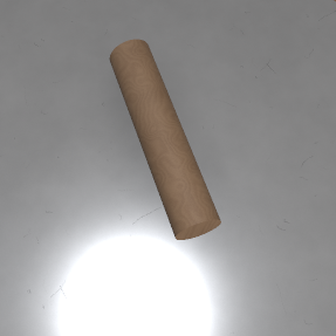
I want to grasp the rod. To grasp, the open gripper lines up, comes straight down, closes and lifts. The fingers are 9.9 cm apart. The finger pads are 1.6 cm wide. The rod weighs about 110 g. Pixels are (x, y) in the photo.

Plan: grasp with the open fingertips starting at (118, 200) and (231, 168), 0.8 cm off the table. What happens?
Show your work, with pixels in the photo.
Way in: clear.
The fingers overlap it by 2.9 cm from their tips.
Width at the pads: 3.6 cm
Once gripped, the pads press on it head-on.
Weight: about 110 g
Center of mass: (161, 135), 4.1 cm horizontally from the middle of where it's gripped
The pads can hold that.
Answer: It's held firmly, and lifts cleanly.
